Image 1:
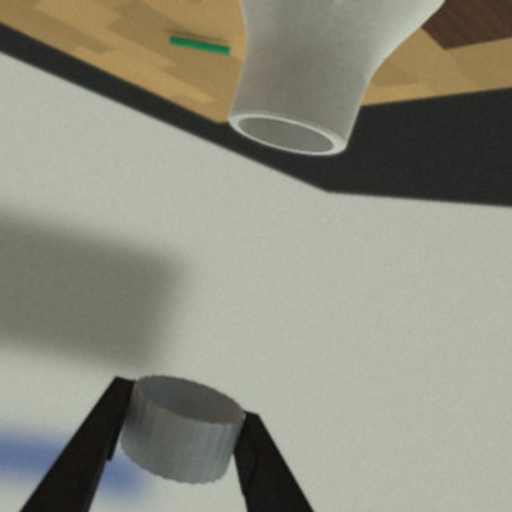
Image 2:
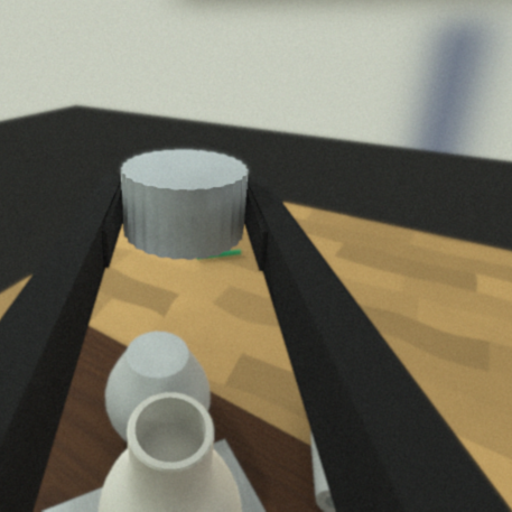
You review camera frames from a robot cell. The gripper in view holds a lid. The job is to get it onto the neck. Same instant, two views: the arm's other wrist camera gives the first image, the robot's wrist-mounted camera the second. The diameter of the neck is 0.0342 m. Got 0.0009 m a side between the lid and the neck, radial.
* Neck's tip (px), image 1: (284, 136)
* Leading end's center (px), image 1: (190, 397)
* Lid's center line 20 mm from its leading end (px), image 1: (174, 447)
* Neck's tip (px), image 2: (170, 427)
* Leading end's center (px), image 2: (183, 228)
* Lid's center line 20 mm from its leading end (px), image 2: (184, 171)
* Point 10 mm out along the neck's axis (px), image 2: (170, 408)
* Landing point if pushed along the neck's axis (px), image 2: (180, 417)
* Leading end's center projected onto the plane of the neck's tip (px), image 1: (269, 135)
